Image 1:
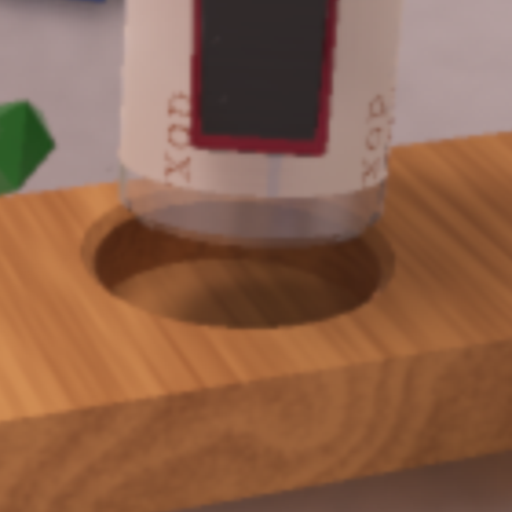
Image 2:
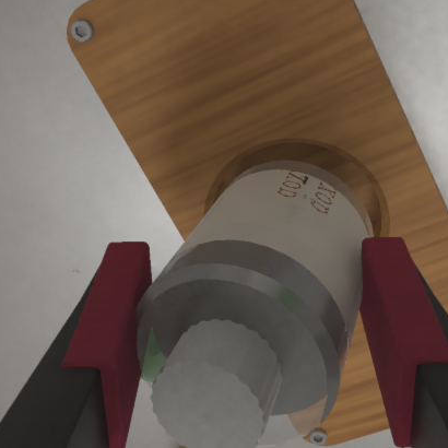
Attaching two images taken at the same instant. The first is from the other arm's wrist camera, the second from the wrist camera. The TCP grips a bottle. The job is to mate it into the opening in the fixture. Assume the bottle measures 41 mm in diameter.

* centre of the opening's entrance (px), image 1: (237, 251)
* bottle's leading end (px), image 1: (249, 213)
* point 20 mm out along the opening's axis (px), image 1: (243, 134)
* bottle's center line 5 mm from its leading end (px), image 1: (251, 181)
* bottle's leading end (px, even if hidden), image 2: (293, 231)
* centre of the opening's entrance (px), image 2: (295, 224)
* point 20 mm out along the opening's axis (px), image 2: (292, 264)
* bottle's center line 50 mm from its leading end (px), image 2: (234, 352)
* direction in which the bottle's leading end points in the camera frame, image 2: [0.29, -0.36, 0.89]
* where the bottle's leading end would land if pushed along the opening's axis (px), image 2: (294, 219)
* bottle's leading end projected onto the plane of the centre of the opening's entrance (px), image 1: (247, 251)
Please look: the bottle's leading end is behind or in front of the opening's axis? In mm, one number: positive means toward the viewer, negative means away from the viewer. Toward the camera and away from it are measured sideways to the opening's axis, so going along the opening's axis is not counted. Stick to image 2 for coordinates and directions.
1.5
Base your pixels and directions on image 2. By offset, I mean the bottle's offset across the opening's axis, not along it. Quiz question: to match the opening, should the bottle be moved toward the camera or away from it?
Away from it
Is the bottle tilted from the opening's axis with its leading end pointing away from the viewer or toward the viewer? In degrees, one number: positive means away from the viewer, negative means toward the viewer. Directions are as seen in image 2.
0
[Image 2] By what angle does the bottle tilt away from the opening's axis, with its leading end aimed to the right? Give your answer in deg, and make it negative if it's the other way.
11
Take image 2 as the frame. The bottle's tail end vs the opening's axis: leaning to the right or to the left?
left
